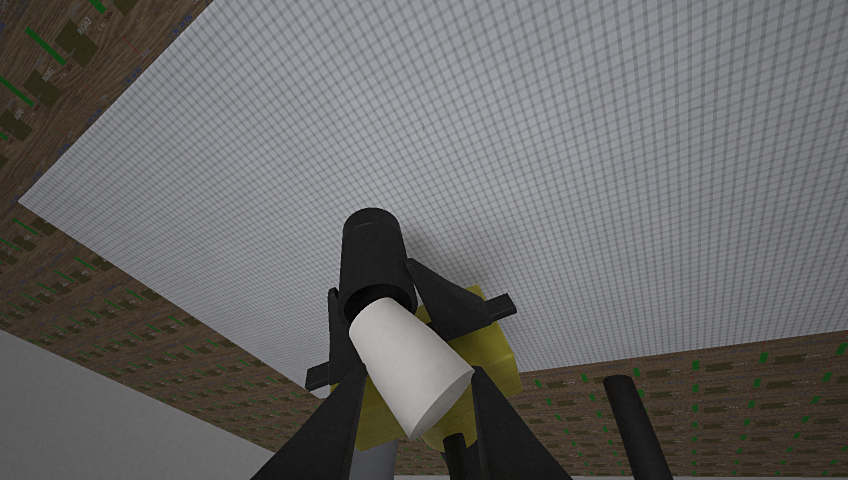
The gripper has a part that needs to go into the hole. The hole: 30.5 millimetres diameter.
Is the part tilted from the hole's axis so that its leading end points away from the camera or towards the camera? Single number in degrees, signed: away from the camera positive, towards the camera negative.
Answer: -8
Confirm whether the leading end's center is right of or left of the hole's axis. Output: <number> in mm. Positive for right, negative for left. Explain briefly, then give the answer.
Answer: Leading end at [373, 319], hole at [378, 308]
Gap along the axis ≈ 6.4 mm
Pushed straight in, it lands at [372, 308]
Its miss has a component of 6.0 px left
Scale that way ≈ 2.26 px/mm
Offset = 6.0 / 2.26 = 2.7 mm
Final answer: -2.7
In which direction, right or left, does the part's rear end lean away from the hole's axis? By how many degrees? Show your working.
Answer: Leading end at [373, 319]
30 mm back along its center line: [418, 373]
If it were straight, that would be at [377, 386]
The difference has a component of 42.4 px right
At about 2.78 px/mm, that's 42.4 / 2.78 = 15.3 mm
Its rear end leans asin(15.3 / 30) = 31° that way, so its leading end points left
Final answer: 31 degrees right
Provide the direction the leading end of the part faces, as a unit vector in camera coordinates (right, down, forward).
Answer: [-0.66, -0.53, 0.53]
